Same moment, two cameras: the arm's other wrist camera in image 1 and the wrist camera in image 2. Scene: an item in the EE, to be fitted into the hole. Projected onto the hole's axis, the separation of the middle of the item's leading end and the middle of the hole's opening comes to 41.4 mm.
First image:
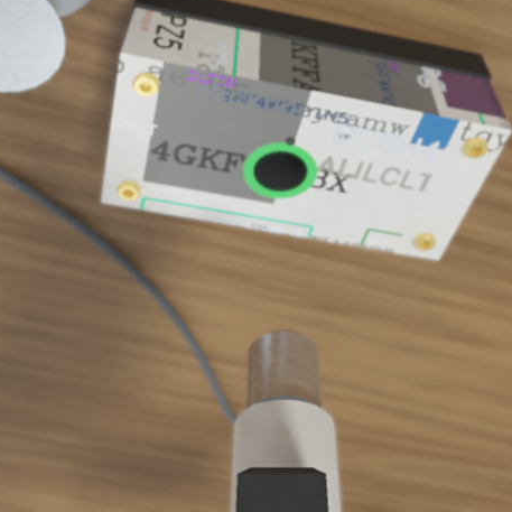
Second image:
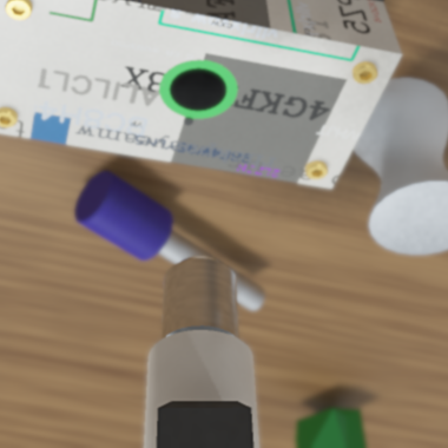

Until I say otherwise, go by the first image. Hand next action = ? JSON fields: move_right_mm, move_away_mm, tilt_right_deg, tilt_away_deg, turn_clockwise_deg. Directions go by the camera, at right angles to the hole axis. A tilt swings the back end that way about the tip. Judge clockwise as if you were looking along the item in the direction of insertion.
{"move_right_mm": 0.0, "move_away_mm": 0.0, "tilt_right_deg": 0, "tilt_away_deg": 0, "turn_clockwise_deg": 0}
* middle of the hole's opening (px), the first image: [280, 171]
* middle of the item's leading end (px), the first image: [283, 344]
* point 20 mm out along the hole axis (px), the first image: [281, 243]
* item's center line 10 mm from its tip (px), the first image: [283, 402]
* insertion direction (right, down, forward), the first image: [0.01, -0.60, 0.80]
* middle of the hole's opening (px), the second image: [198, 89]
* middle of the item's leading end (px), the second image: [199, 271]
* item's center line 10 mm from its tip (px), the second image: [200, 332]
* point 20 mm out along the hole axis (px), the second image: [198, 165]
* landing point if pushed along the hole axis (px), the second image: [198, 90]
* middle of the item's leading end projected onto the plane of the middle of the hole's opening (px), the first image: [280, 171]
